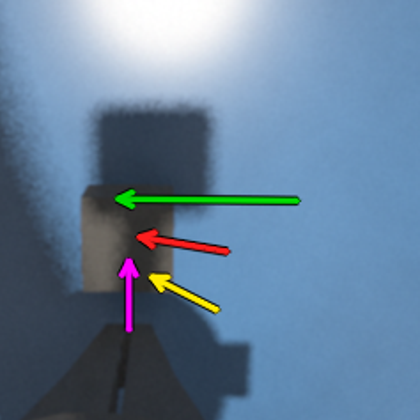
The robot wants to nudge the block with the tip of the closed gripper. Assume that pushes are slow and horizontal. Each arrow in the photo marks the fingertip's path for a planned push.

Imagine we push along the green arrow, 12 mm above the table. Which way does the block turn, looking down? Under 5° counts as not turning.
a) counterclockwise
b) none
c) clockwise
a
